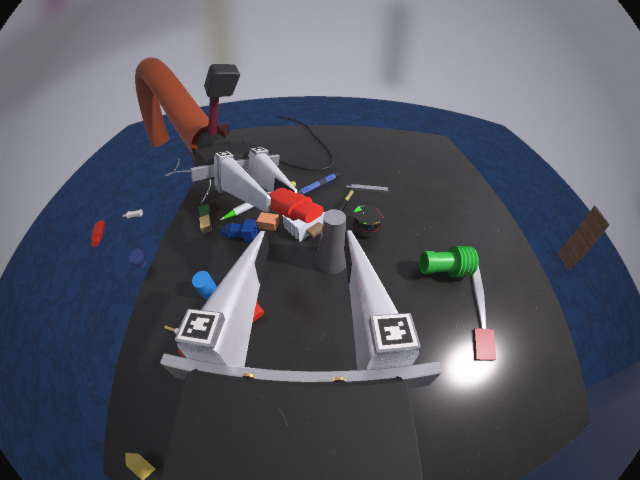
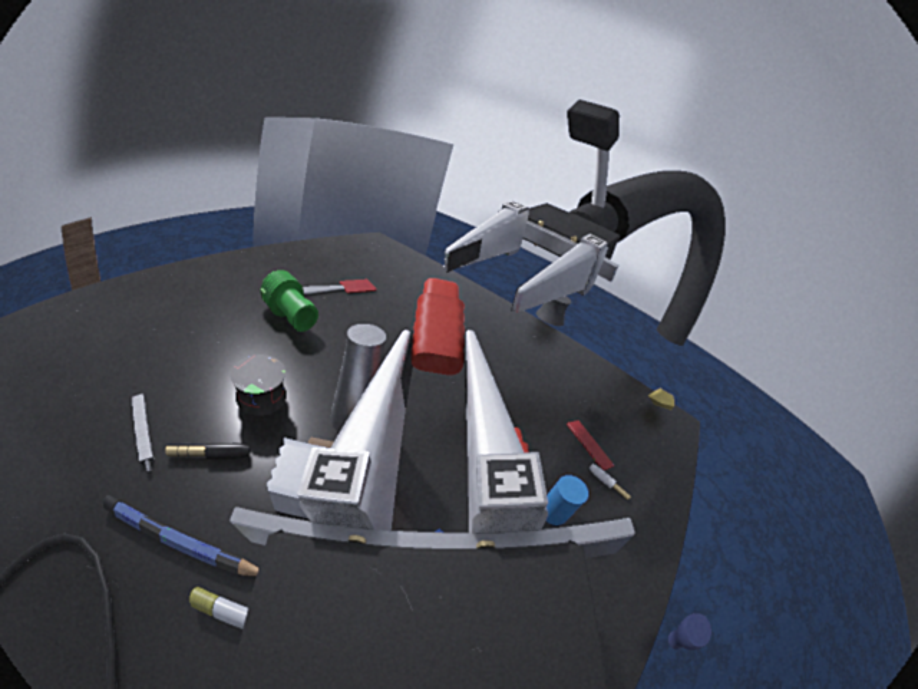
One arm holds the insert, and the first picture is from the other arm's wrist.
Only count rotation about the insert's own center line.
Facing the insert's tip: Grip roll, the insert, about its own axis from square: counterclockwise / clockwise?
Counterclockwise
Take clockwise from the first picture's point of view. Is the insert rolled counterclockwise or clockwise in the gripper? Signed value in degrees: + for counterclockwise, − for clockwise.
15
